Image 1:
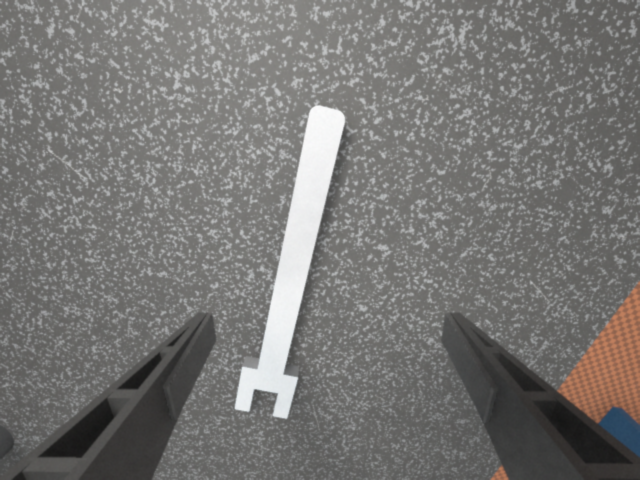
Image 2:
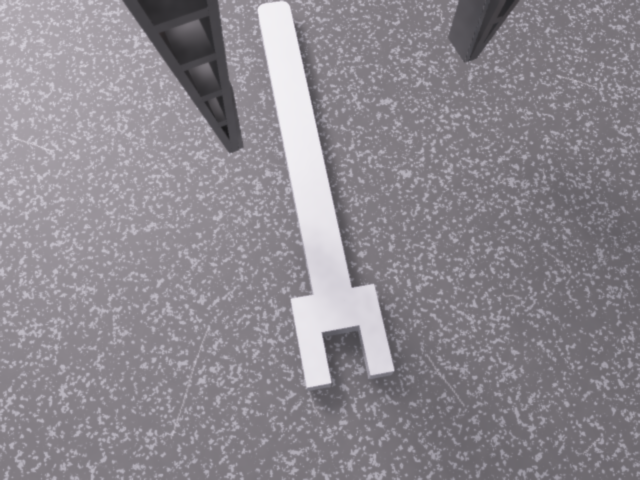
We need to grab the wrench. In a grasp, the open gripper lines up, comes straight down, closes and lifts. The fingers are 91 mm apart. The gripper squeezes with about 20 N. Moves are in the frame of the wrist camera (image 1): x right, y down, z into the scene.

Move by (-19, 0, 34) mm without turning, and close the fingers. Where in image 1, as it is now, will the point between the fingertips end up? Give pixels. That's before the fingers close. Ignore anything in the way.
(289, 307)

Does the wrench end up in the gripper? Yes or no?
No
